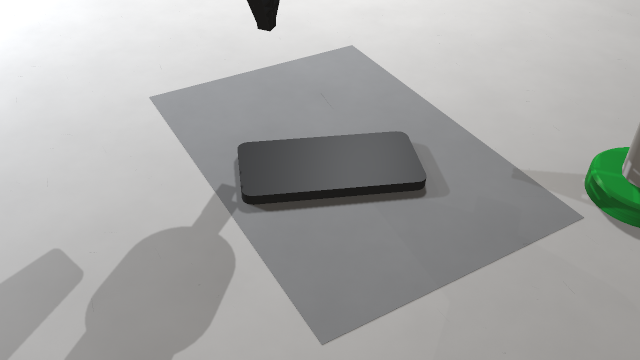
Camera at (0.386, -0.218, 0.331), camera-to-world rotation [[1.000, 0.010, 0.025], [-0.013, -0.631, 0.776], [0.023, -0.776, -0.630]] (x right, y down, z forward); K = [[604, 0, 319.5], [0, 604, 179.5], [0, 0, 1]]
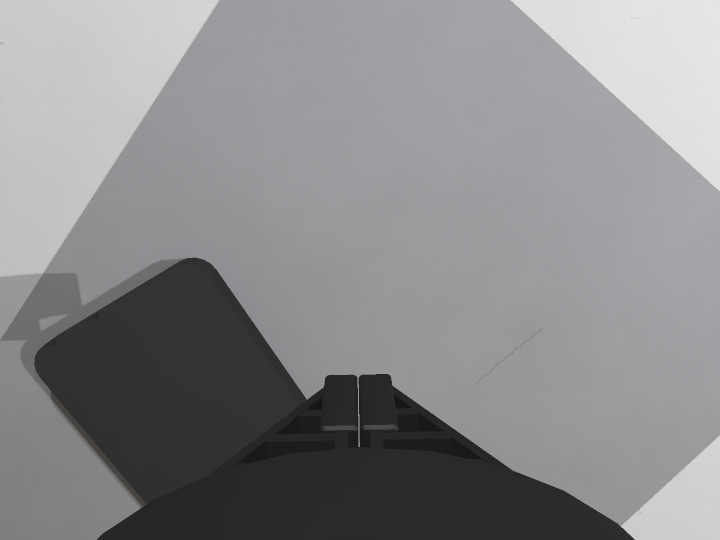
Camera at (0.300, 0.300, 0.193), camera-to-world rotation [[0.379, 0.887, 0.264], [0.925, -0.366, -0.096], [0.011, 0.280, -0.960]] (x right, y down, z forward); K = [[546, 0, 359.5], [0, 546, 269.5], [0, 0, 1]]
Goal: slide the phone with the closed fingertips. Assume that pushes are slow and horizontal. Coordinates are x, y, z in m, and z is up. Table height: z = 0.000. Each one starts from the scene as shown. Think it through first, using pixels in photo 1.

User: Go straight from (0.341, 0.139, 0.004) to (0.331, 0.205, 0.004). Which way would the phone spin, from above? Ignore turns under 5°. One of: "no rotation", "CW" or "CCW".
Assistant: Center of mass: (329, 165)
Path: (248, 215) to (243, 164)
Looking along the push, its line passes 0.075 m left of the center of mass.
Pushing on the left turns it clockwise.
Answer: CW

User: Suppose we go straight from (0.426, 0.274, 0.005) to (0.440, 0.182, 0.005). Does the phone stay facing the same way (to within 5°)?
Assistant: Center of mass: (329, 165)
Path: (346, 121) to (367, 181)
Looking along the push, its line passes 0.029 m left of the center of mass.
Pushing on the left turns it clockwise.
Answer: No.

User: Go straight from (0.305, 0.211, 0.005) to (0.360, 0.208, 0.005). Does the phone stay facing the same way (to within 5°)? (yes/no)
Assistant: Center of mass: (329, 165)
Path: (214, 159) to (275, 162)
Looking along the push, its line passes 0.001 m left of the center of mass.
That leaves almost no lever to turn it.
Answer: yes

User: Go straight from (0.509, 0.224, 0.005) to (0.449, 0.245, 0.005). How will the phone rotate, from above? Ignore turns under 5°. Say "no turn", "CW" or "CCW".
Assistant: Center of mass: (329, 165)
Path: (440, 152) to (372, 139)
Looking along the push, its line passes 0.052 m right of the center of mass.
Pushing on the right turns it counterclockwise.
Answer: CCW
